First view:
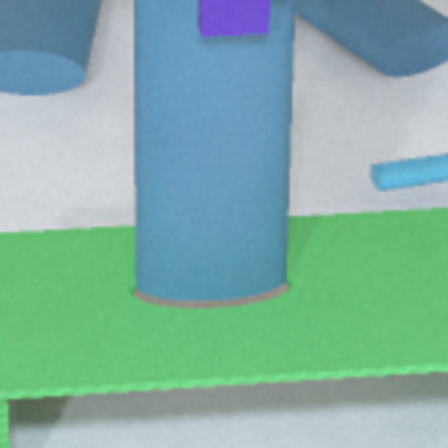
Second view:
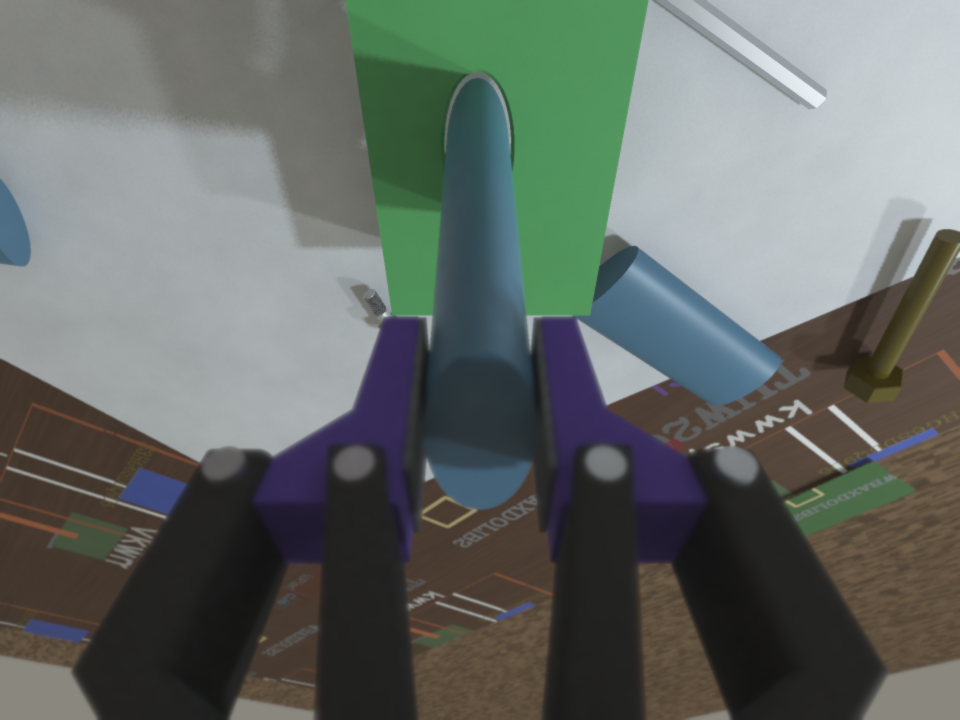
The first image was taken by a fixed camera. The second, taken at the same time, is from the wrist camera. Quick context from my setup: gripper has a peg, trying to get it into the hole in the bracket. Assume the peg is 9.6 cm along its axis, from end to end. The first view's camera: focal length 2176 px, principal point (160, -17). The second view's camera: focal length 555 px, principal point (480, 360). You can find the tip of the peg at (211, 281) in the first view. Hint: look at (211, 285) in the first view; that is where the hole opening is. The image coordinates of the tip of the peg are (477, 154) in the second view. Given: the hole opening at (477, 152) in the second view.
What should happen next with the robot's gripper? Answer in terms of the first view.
It's lined up and straight, so guide it straight in.
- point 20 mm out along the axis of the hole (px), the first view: (211, 219)
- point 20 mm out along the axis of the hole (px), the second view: (477, 188)
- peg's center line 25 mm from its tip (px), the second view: (478, 201)
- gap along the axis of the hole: 1 mm
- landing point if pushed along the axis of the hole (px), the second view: (477, 152)
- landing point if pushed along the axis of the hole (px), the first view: (211, 285)
